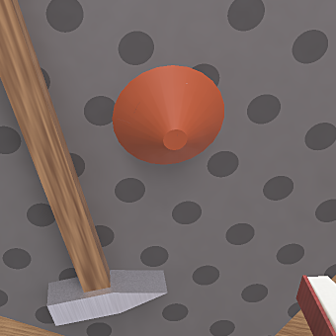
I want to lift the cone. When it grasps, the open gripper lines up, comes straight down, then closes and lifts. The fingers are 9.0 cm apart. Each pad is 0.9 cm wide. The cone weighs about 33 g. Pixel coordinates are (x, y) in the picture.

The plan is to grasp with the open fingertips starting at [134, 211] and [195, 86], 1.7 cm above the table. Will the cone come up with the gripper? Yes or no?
No
